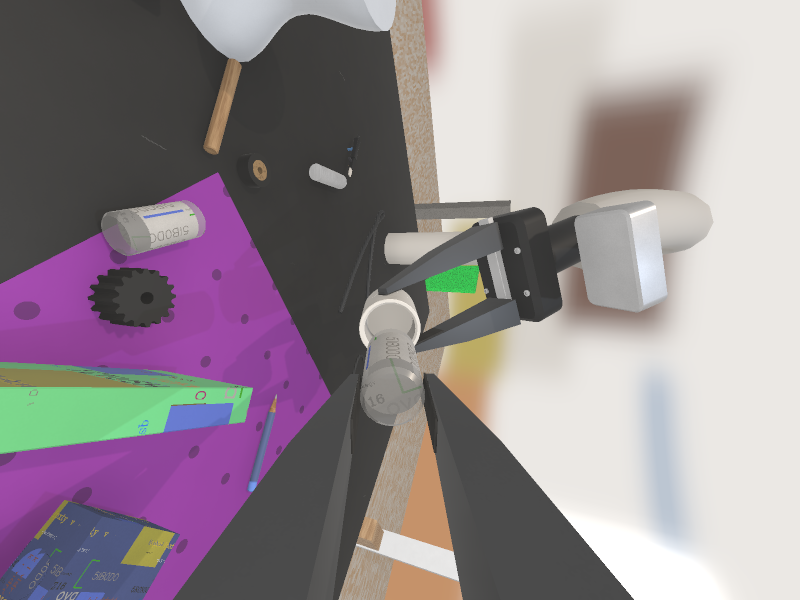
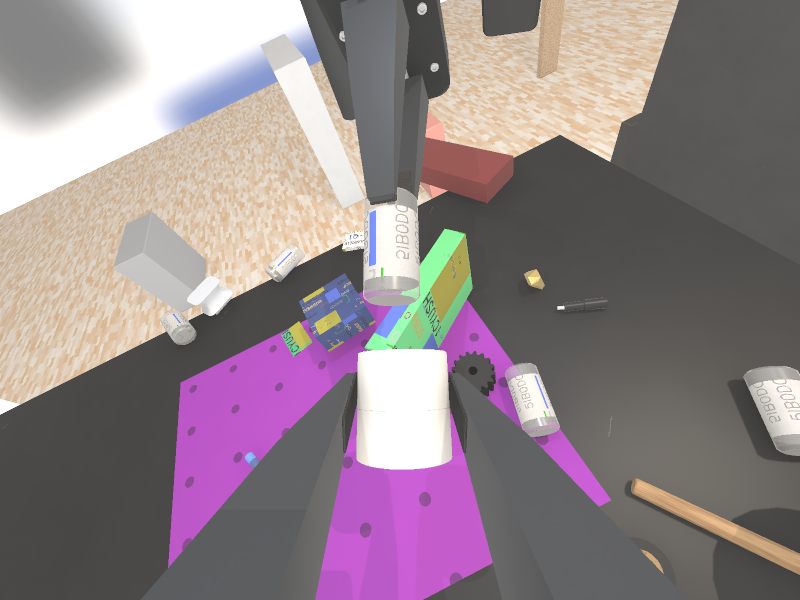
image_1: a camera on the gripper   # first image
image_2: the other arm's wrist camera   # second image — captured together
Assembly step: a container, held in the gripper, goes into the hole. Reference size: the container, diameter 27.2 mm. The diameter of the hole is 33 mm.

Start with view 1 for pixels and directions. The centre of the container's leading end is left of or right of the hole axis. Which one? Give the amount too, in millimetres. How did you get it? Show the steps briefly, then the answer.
Leading end at (390, 350), hole at (389, 329)
Gap along the axis ≈ 24.6 mm
Pushed straight in, it lands at (390, 335)
Its miss has a component of 0.3 px right
Scale that way ≈ 1.55 px/mm
Offset = 0.3 / 1.55 = 0.2 mm
Answer: Right, 0.2 mm

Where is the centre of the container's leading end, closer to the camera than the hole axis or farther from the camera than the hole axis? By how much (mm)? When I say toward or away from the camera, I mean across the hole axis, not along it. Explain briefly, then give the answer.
View 1: leading end at (390, 350), hole at (389, 329)
View 2: leading end at (391, 300), hole at (402, 352)
Let g be the gap along the axis, d the offset away from view 1's camera, and s the offset to the right in view 1
s ≈ 0.2 mm
In view 1 it looks 12.0 mm out along the axis: 0.32 g + 0.95 d = 12.0
In view 2 it looks 24.4 mm out along the axis: 1.0 g - 0.02 d + 0.07 s = 24.4
Solving: g = 24.5 mm, d = 4.4 mm
Answer: Farther, 4.4 mm

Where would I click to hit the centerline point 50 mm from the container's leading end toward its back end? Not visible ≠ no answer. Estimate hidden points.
(392, 394)

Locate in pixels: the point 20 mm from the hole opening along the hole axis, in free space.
(390, 340)

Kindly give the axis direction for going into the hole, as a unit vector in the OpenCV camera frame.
[-0.03, -0.22, 0.98]

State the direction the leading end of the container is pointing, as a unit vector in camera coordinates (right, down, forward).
[-0.03, -0.21, 0.98]

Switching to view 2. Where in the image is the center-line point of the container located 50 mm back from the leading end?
(391, 205)

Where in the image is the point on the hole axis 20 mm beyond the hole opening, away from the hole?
(401, 309)

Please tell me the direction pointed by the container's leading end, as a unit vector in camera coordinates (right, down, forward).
[0.01, 0.97, -0.24]

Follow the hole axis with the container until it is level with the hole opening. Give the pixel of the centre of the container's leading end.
(392, 353)
